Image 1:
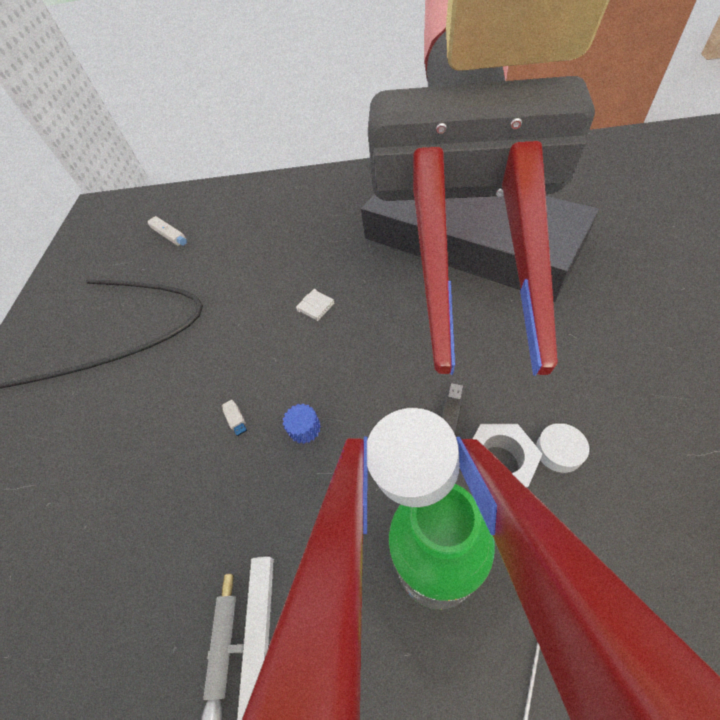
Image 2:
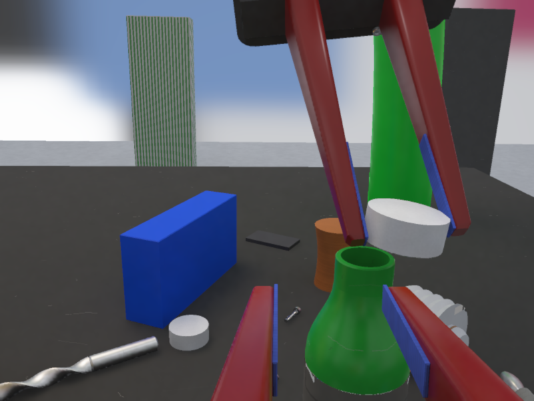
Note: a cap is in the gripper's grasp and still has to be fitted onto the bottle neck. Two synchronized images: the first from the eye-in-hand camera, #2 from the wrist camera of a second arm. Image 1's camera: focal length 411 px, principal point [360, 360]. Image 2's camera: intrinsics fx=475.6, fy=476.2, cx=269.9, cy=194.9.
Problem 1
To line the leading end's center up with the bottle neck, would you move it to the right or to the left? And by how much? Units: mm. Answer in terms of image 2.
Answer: Left, 12.4 mm

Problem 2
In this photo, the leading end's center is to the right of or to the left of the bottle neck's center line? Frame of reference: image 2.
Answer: Right

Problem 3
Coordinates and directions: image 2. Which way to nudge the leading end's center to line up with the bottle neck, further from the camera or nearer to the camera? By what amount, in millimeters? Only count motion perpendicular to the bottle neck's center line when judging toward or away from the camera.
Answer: Further, 10.7 mm

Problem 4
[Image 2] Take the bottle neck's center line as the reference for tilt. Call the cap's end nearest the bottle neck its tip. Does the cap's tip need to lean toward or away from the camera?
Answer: It needs to lean away from the camera.

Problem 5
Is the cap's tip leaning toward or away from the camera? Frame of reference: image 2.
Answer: It's leaning toward the camera.
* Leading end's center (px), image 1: [415, 462]
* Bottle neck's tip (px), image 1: [445, 515]
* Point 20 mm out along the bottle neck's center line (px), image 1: [448, 499]
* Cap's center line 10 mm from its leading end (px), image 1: [411, 451]
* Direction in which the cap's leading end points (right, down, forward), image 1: [0.24, 0.54, 0.81]
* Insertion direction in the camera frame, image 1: [0.13, 0.55, 0.83]
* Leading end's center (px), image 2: [401, 242]
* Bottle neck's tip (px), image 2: [365, 256]
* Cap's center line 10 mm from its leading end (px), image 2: [407, 215]
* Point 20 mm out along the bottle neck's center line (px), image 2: [369, 207]
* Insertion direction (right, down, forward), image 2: [-0.02, 0.96, 0.28]
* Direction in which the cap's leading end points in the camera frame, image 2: [-0.13, 0.95, 0.27]
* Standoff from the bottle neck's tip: 11.8 mm
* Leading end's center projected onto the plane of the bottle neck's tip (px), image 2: [398, 272]
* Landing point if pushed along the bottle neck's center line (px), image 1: [416, 474]
